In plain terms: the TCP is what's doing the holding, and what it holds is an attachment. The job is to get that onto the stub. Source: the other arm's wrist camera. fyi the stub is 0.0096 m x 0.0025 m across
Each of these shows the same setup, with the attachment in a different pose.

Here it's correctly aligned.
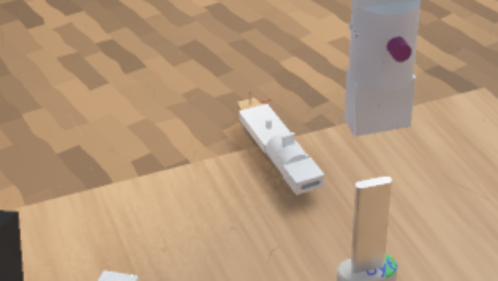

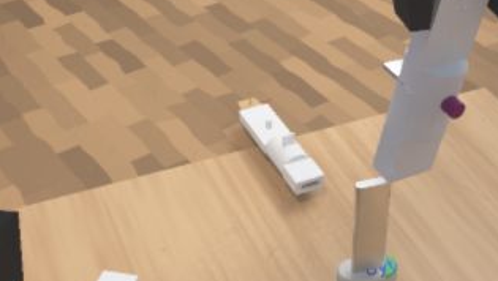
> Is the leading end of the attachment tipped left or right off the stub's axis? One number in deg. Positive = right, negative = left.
-10
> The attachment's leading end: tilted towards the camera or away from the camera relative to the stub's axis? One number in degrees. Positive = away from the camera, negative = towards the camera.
0
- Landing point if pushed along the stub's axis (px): [400, 177]
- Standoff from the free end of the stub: 2.8 mm

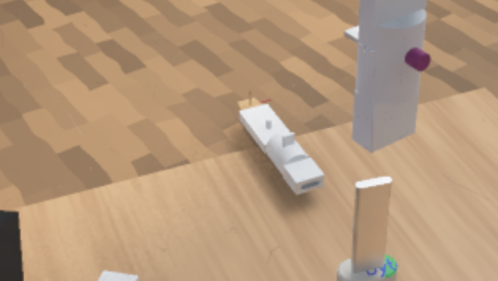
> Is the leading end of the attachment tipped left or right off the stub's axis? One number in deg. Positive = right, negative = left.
0
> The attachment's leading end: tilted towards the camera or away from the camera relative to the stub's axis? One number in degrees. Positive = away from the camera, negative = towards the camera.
-1
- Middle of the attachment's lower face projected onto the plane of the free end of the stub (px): [380, 181]
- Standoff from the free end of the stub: 14.0 mm

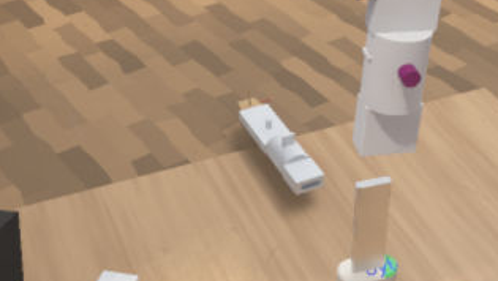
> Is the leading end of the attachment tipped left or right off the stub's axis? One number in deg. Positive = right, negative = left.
-3
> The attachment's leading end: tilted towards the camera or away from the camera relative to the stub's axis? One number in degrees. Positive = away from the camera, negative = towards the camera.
-3
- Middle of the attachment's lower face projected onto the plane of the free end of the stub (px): [381, 172]
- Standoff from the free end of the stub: 8.3 mm

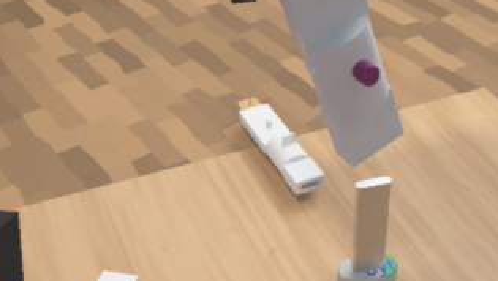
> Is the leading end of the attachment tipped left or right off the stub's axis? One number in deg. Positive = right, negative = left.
16
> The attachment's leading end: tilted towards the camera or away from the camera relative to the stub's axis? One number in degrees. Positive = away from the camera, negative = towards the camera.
8
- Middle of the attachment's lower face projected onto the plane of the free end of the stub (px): [365, 216]
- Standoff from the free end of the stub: 21.7 mm

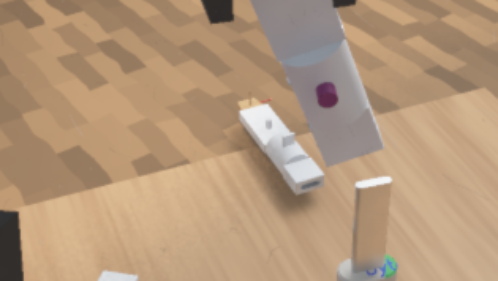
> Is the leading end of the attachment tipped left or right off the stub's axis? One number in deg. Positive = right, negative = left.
18
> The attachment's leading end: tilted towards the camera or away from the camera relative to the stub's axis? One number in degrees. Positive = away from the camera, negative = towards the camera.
9
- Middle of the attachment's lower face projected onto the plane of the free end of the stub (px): [351, 188]
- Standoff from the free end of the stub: 12.3 mm

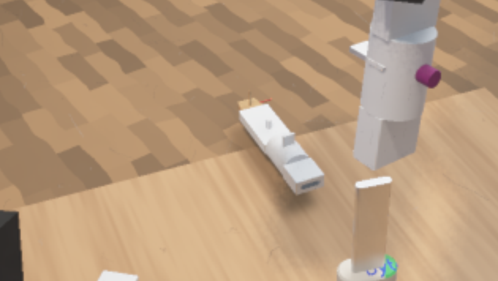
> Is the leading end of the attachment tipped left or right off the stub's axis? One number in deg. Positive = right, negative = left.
-4
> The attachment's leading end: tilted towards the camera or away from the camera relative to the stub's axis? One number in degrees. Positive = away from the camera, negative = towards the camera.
-4
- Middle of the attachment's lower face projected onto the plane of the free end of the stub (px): [381, 193]
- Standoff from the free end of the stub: 11.9 mm
